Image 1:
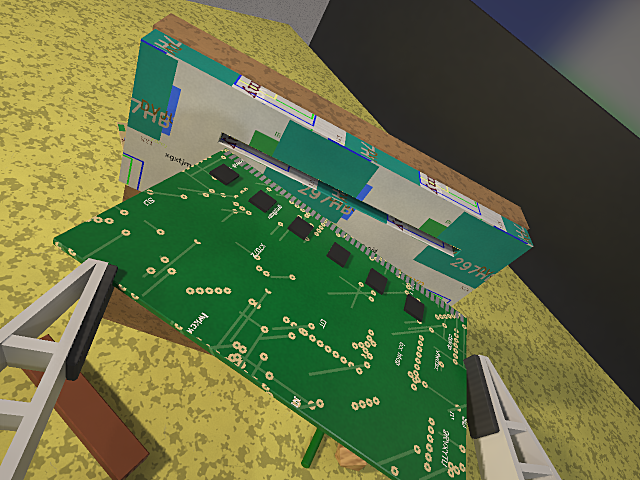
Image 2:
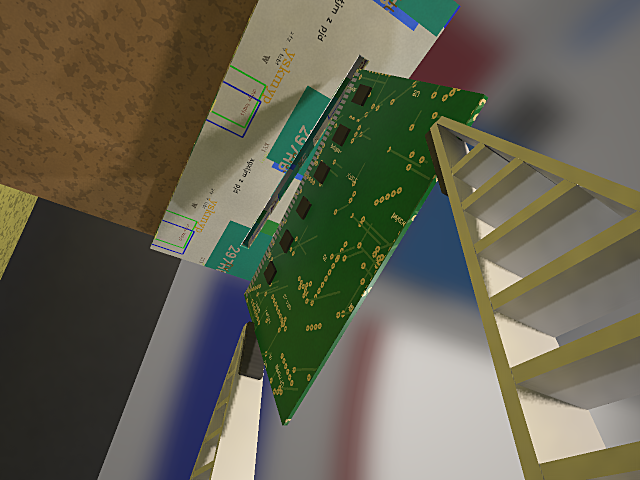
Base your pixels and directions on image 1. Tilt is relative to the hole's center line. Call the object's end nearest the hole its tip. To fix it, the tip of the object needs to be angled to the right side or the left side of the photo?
It needs to be angled to the left side.
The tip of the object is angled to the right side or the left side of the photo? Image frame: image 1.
It is angled to the right side.
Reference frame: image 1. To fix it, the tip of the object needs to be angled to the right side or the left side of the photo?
It needs to be angled to the left side.
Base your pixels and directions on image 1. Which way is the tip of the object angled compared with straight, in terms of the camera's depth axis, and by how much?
Away from the camera, 13°
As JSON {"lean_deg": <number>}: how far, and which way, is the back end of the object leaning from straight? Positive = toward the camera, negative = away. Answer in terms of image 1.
{"lean_deg": 13}
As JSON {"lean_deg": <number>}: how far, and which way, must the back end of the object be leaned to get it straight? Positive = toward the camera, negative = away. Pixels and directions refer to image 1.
{"lean_deg": -13}
